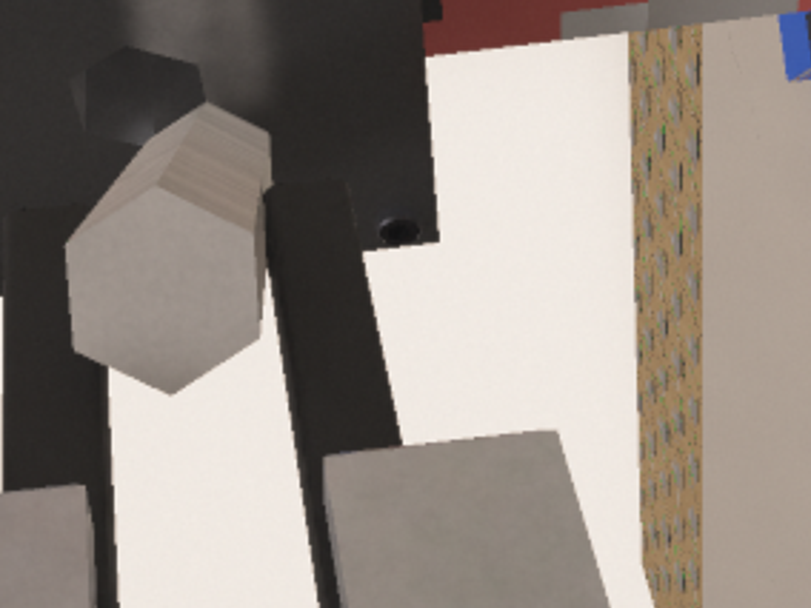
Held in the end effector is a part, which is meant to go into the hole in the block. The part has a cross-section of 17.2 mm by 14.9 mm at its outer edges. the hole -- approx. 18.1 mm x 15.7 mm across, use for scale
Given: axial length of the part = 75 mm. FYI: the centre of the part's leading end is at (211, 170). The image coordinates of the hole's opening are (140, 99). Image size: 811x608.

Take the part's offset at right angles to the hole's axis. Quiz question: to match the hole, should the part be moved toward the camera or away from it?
Toward it
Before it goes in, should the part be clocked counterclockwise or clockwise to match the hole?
counterclockwise
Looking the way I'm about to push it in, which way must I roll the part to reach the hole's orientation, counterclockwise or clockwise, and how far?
Counterclockwise, 5°.
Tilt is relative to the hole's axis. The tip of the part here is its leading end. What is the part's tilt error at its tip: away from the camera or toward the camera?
The tip is off by 40° away from the camera.
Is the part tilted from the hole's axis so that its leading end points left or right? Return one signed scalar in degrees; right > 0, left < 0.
4
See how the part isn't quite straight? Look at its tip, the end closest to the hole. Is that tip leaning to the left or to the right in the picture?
Right
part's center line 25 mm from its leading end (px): (199, 199)
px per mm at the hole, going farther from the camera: 5.8
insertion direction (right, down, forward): [-0.10, -0.76, 0.64]
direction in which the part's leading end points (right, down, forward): [-0.06, -0.16, 0.98]
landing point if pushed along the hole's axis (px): (209, 137)
